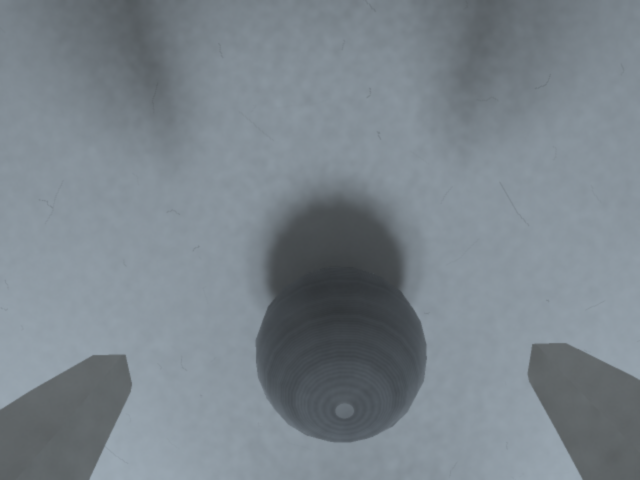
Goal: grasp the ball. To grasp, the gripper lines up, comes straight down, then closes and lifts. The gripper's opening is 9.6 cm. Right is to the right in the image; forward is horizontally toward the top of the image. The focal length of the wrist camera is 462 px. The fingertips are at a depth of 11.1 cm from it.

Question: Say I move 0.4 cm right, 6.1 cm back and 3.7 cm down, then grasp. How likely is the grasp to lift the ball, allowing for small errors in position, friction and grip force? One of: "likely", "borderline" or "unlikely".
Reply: unlikely
